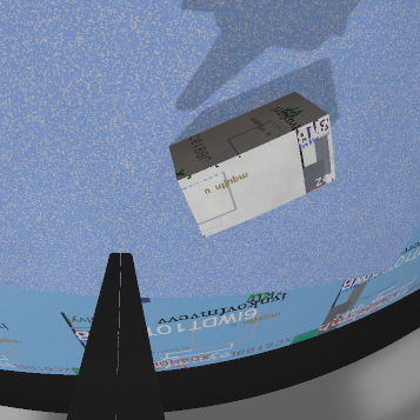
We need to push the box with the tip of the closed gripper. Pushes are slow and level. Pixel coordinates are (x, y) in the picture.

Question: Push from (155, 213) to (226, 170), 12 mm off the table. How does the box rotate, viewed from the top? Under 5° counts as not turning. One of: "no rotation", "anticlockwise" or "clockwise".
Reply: no rotation
